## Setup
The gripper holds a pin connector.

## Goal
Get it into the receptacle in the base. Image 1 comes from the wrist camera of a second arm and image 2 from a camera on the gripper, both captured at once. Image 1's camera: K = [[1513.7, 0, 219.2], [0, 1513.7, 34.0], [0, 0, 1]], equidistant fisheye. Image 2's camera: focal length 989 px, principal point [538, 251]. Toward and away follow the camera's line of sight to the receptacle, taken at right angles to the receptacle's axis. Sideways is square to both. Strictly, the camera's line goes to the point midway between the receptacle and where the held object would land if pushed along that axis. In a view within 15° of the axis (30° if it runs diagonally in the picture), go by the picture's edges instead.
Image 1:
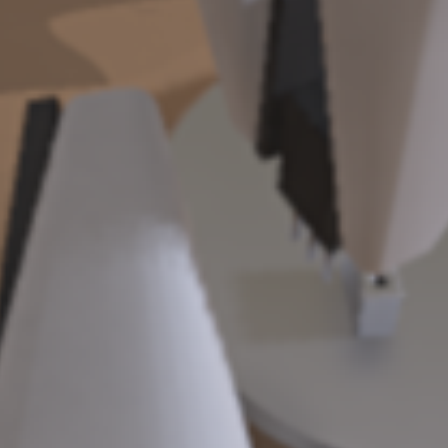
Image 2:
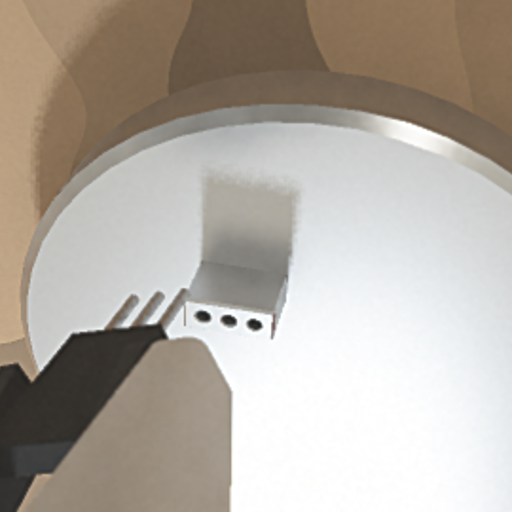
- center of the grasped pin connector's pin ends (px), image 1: [310, 257]
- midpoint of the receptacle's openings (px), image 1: [374, 260]
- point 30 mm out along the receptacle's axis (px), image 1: [407, 100]
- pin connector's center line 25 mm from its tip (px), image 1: [329, 135]
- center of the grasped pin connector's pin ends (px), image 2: [159, 295]
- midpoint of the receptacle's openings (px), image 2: [228, 321]
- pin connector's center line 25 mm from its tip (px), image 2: [54, 437]
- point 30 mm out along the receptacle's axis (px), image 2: [162, 492]
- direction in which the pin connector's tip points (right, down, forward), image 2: [0.11, -0.54, 0.83]
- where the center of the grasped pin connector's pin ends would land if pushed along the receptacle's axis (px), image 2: [181, 250]
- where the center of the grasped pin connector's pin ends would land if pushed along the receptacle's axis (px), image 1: [302, 303]
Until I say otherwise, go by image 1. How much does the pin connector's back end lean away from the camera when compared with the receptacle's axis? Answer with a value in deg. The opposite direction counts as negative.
-7
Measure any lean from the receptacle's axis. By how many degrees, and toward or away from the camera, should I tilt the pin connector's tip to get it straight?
7 degrees, toward the camera.
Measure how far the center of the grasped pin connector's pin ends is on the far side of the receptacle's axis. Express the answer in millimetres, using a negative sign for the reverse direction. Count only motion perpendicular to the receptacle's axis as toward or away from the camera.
-9.6
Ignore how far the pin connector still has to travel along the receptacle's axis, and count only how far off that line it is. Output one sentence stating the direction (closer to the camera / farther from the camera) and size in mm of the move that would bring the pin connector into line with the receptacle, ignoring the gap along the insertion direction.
Move it 9.6 mm farther from the camera.
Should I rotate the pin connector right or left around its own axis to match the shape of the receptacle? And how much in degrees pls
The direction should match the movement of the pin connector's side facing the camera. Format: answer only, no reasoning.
left, 25 degrees
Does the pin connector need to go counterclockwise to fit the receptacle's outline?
No
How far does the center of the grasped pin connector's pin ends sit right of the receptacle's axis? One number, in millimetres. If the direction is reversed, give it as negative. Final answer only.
-8.4
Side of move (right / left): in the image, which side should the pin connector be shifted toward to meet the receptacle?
Right
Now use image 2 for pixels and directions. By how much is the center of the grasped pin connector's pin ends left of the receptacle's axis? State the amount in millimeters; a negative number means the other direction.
9.2
